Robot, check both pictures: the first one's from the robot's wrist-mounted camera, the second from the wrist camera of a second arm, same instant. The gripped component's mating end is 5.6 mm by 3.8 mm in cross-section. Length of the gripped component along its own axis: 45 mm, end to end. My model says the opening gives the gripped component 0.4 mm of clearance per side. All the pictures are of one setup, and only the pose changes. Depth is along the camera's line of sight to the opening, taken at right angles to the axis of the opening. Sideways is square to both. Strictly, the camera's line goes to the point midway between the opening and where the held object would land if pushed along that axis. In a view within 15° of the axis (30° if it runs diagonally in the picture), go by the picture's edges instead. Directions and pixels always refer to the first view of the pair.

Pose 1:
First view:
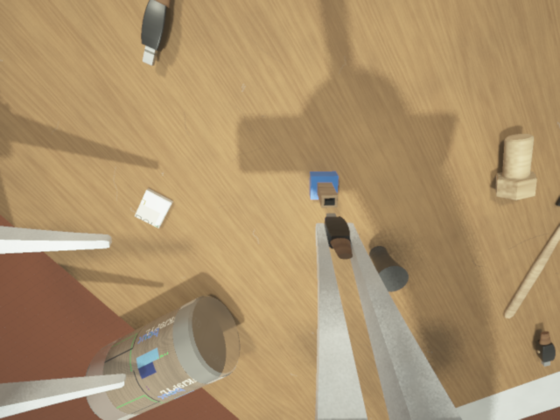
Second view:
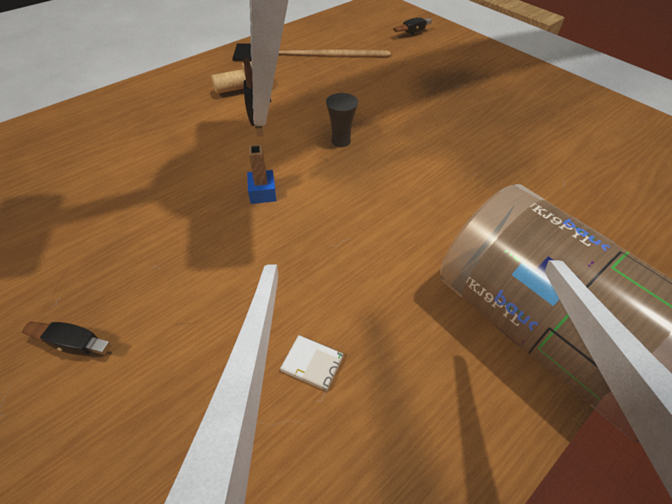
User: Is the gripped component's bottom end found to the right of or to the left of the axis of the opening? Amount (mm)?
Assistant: Left, 2.5 mm
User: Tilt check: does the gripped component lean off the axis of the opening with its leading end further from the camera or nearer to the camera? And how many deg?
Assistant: Further, 1°
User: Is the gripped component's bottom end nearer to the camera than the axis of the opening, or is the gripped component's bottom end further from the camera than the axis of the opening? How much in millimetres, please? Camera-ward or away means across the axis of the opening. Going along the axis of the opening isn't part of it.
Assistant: Further, 3.6 mm
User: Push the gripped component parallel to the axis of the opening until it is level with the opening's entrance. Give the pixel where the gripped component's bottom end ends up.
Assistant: (327, 207)

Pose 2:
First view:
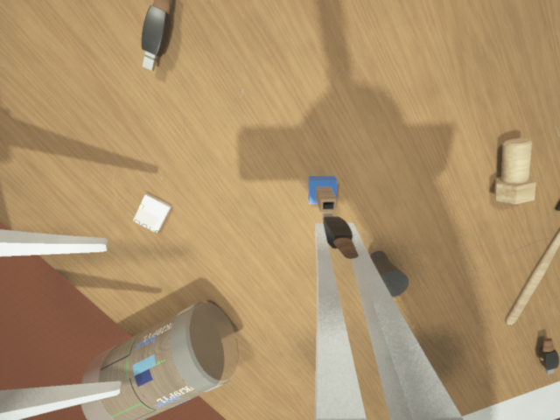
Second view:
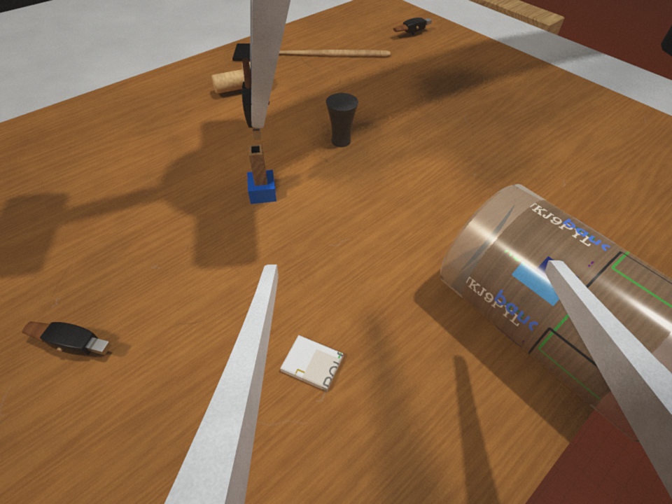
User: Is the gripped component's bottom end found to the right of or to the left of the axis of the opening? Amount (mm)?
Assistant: Left, 3.1 mm
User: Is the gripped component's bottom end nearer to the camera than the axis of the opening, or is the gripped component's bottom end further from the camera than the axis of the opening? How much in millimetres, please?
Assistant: Further, 1.6 mm
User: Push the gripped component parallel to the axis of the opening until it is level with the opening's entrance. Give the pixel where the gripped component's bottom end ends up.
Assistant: (324, 209)

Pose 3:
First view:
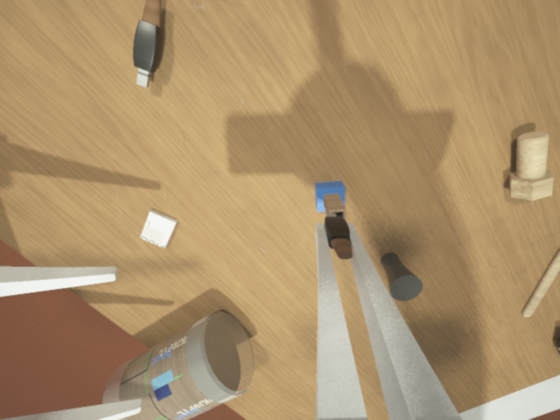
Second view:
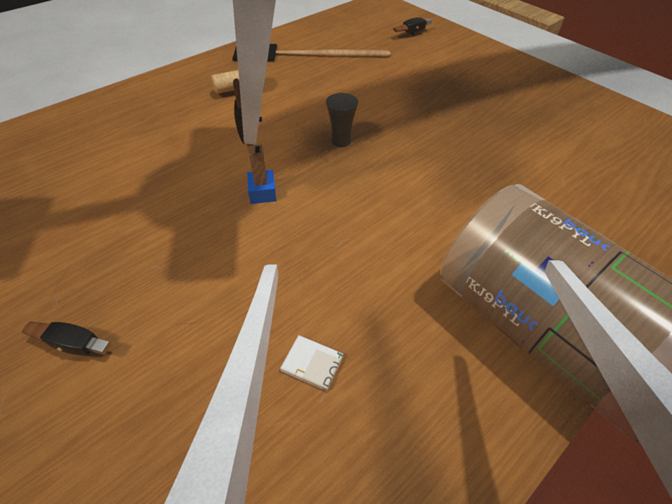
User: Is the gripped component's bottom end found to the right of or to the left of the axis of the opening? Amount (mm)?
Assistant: Left, 4.0 mm
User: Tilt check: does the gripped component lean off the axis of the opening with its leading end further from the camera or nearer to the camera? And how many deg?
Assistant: Further, 3°
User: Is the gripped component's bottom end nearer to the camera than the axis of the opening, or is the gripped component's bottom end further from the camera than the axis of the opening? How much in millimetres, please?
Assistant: Nearer, 3.2 mm
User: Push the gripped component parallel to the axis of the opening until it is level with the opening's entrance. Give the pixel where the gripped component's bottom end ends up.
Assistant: (329, 213)

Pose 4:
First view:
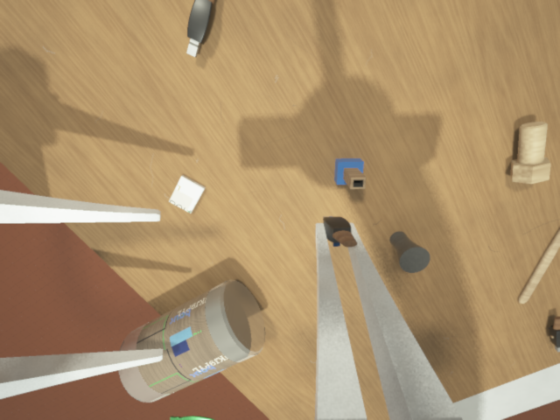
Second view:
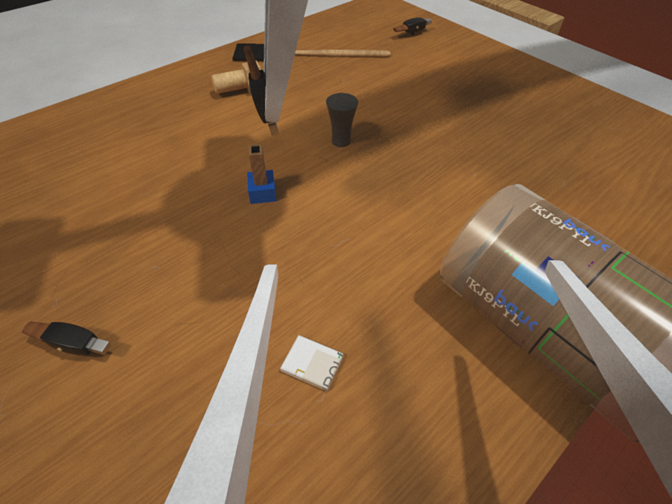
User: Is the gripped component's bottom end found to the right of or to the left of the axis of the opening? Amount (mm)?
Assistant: Left, 27.4 mm
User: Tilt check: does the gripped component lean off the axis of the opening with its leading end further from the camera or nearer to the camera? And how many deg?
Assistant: Further, 7°
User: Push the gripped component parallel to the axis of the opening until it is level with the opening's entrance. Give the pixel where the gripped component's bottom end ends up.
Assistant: (321, 202)

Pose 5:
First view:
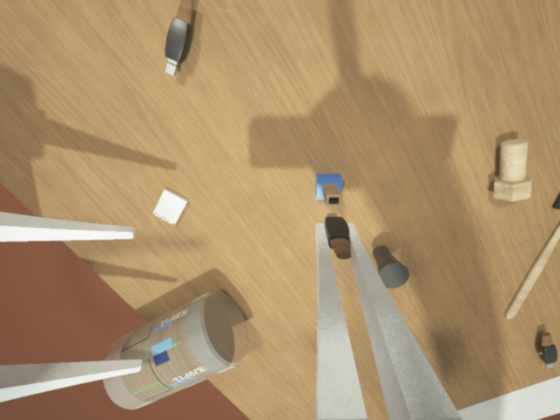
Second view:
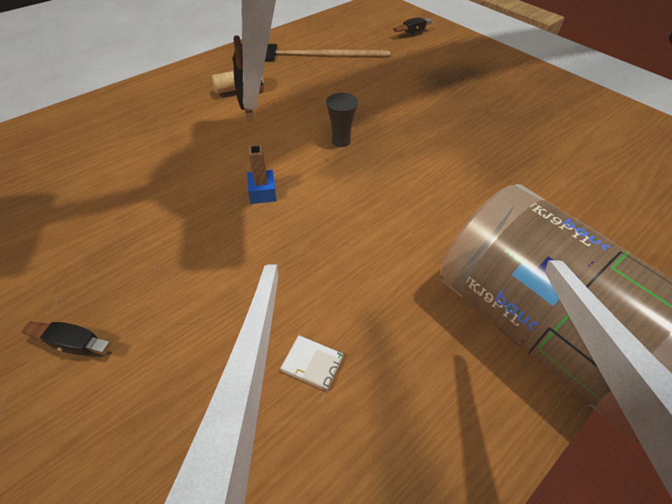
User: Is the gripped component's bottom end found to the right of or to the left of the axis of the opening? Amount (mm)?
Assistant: Left, 4.6 mm
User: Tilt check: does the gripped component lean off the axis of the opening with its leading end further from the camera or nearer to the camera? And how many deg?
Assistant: 0°
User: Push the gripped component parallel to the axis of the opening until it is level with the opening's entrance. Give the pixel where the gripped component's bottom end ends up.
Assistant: (326, 201)

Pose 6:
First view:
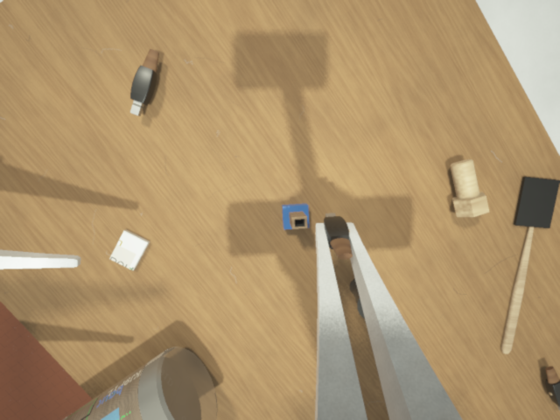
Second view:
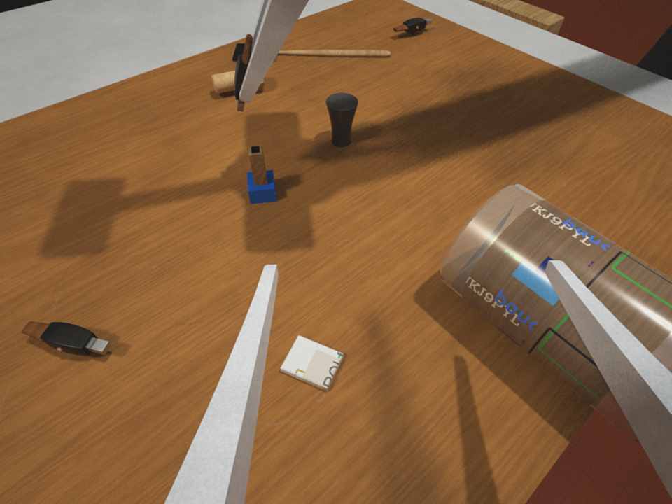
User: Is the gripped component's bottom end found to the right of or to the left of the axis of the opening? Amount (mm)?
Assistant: Right, 16.1 mm
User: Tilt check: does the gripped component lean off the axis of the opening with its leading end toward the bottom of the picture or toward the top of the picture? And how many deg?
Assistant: Up, 16°
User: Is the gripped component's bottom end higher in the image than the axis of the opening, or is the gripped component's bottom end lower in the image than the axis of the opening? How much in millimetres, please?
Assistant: Higher, 7.2 mm
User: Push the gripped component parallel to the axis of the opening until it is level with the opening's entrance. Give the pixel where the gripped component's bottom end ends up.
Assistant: (324, 211)
